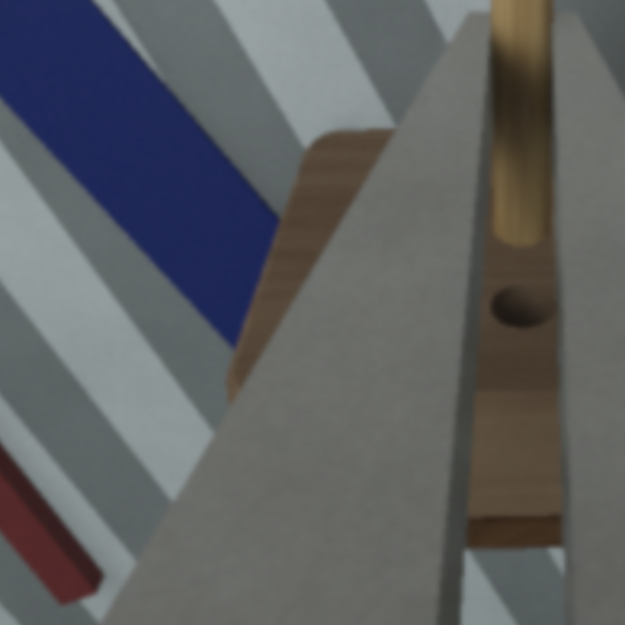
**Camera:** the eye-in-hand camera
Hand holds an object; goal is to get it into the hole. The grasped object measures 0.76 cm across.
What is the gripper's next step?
It's lined up and straight, so guide it straight in.
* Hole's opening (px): (523, 305)
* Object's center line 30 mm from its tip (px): (522, 28)
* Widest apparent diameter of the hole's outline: 67 px
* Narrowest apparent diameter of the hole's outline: 44 px
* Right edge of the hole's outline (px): (557, 304)
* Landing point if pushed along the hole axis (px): (523, 305)
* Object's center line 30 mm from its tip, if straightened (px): (521, 28)
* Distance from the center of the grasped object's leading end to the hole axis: 0 mm
